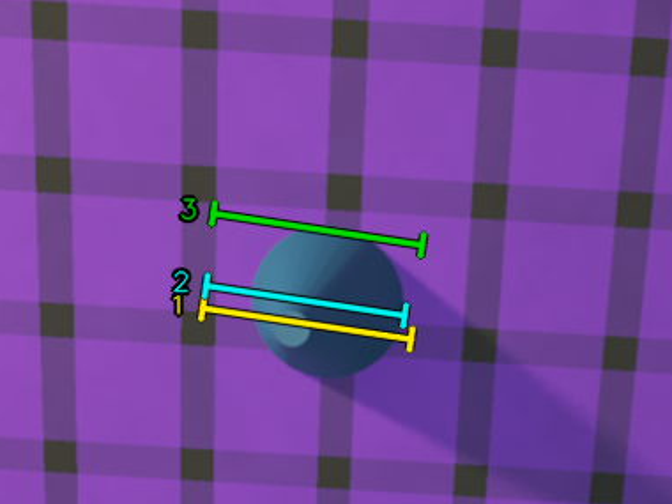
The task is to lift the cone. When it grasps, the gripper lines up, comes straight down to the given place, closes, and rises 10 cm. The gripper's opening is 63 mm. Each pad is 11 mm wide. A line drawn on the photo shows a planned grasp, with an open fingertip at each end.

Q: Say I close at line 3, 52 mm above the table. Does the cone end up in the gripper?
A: No.
